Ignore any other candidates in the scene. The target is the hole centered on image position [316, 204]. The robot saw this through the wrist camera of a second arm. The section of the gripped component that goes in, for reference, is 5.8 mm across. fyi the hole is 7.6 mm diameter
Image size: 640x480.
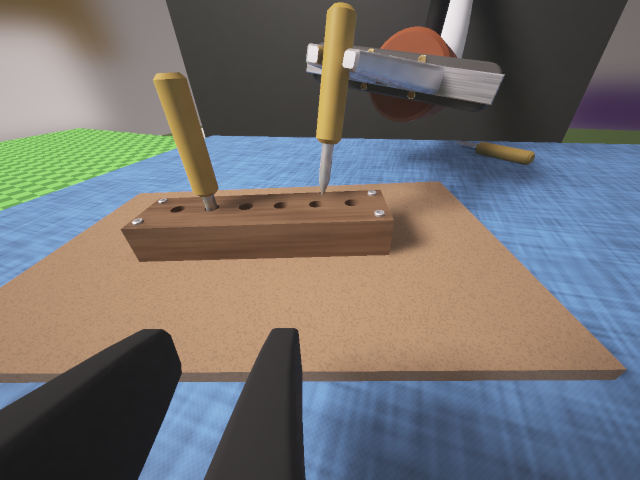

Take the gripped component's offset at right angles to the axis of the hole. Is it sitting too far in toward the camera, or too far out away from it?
Too far out away from it
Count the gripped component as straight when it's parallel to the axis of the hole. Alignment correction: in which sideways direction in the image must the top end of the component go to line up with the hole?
Left
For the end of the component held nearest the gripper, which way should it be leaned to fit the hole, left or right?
left
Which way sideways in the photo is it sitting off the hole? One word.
right
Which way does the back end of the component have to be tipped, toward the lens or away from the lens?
Toward the lens
